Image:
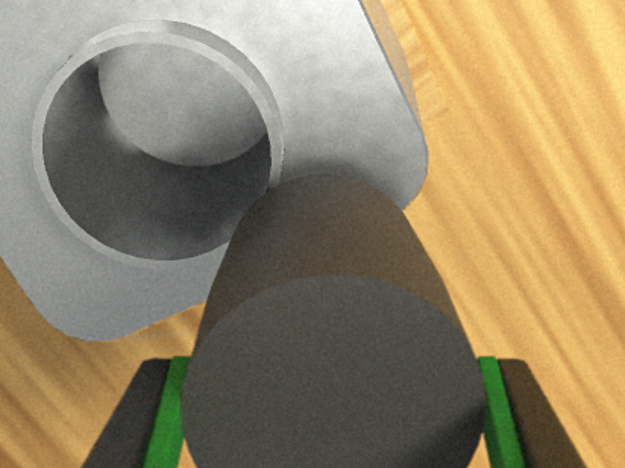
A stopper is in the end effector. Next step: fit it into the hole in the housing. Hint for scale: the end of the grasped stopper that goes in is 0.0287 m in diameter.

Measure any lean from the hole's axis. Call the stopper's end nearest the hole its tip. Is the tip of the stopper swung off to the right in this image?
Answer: No.
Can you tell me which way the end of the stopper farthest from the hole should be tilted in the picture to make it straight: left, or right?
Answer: Left
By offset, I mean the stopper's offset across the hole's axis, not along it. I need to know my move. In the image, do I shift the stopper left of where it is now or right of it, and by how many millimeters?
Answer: Left of it, 24 mm
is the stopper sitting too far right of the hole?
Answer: yes
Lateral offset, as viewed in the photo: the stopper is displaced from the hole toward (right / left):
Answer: Right
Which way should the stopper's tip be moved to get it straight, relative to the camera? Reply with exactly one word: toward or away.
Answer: toward
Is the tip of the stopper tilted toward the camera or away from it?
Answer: away
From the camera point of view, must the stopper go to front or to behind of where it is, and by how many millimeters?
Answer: To front, 8 mm
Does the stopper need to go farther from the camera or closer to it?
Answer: Closer to the camera, by 8 mm.
